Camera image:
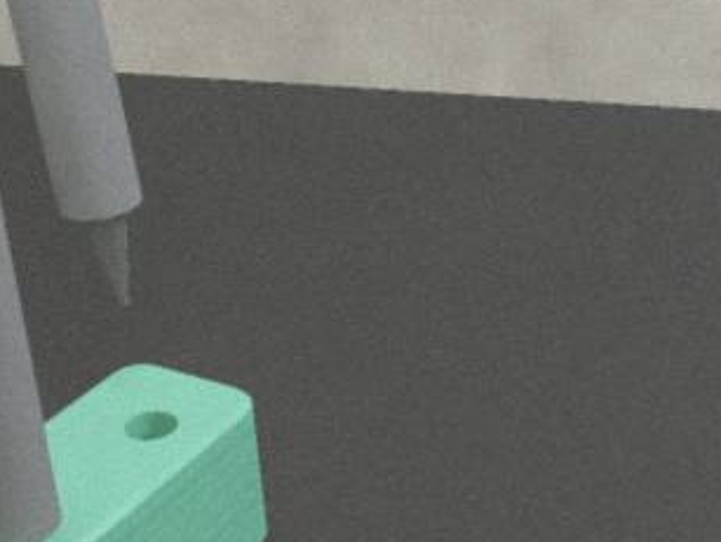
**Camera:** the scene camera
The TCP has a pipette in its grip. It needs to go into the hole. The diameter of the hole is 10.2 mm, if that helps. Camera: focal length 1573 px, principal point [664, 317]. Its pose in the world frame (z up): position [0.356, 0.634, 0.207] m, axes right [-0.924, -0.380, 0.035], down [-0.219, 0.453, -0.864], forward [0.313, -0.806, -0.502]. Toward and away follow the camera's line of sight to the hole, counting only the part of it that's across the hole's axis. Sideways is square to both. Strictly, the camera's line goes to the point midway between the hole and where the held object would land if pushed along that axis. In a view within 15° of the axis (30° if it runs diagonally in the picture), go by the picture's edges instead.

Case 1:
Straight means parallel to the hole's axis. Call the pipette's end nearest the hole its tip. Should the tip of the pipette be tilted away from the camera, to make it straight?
Yes
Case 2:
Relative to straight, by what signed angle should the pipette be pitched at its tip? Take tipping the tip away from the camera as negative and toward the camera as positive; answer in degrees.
-5°
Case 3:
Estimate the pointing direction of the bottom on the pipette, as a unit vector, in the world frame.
[-0.10, 0.02, -0.99]
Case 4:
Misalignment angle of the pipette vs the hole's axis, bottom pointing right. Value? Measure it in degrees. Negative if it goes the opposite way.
4
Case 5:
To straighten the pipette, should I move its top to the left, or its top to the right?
Top to the right
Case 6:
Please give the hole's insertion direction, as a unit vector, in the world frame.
[0.00, 0.00, -1.00]
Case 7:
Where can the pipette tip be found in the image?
[124, 303]
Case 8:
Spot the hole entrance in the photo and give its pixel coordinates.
[151, 425]
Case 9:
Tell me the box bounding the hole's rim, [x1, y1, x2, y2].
[123, 411, 178, 440]
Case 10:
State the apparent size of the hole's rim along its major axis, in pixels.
55
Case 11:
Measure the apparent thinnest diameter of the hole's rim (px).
28
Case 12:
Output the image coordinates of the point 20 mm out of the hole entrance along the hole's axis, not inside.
[137, 336]
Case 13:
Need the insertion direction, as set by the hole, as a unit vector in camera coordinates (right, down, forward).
[-0.03, 0.86, 0.50]
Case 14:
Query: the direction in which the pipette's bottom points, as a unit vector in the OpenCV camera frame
[0.05, 0.89, 0.46]
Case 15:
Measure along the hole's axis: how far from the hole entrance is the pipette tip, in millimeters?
27.6 mm
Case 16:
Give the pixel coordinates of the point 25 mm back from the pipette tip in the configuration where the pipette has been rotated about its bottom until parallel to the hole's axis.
[104, 180]
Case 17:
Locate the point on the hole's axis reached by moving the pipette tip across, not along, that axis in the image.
[131, 301]
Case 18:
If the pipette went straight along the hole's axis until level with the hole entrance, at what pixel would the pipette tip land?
[143, 428]
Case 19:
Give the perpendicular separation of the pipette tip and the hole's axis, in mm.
1.5
